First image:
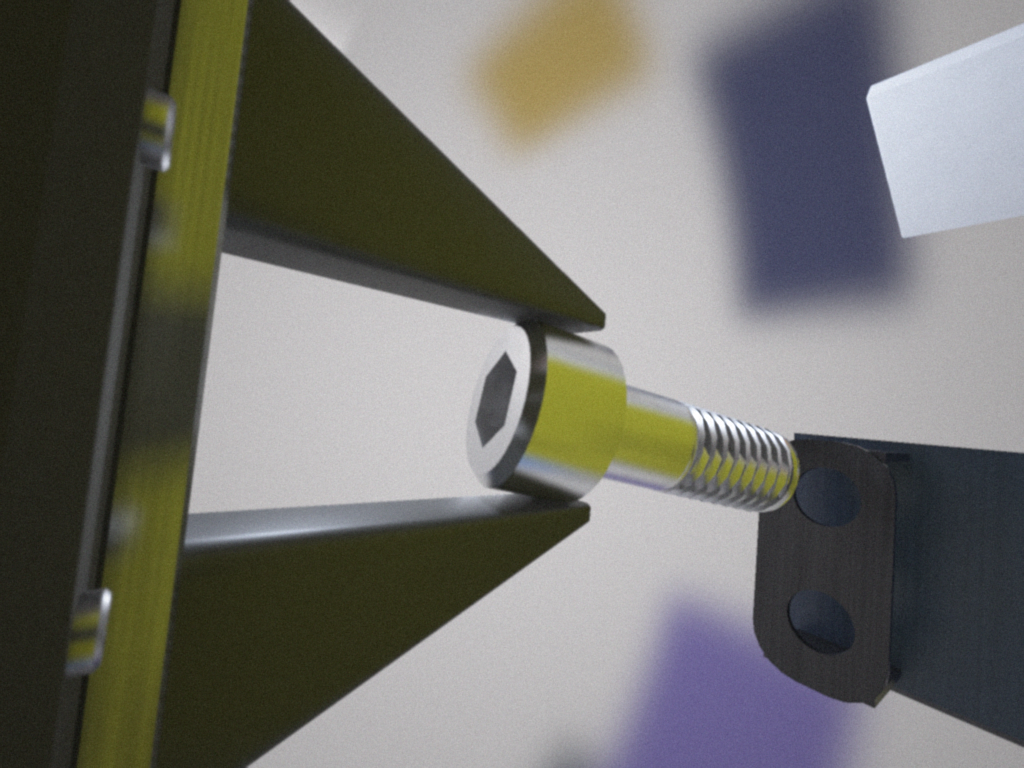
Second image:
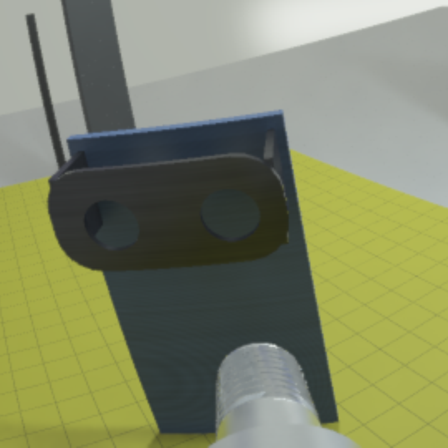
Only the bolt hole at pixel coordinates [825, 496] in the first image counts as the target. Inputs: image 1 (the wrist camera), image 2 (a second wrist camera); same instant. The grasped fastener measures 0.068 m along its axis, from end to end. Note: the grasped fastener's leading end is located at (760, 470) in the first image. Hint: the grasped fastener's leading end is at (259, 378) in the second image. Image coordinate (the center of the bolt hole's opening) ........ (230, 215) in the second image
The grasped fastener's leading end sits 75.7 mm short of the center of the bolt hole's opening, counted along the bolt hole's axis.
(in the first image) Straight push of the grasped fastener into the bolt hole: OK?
Not yet. Swing the grasped fastener's tail end 13° toward the bottom of the picture and 13° toward the viewer, pivoting on its tip. Move the grasped fastener 8.7 mm toward the bottom of the picture and 12.5 mm away from the viewer. Then guide it straight in.
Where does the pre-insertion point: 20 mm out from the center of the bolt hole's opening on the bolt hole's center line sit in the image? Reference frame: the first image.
(803, 499)
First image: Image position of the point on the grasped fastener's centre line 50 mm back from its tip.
(580, 422)
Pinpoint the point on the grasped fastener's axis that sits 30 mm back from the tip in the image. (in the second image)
(269, 439)
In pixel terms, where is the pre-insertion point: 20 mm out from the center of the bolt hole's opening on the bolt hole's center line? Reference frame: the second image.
(224, 242)
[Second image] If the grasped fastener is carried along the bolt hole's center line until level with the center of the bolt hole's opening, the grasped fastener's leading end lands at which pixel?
(269, 235)
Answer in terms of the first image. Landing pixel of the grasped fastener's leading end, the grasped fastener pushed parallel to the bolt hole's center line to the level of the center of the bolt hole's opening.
(860, 467)
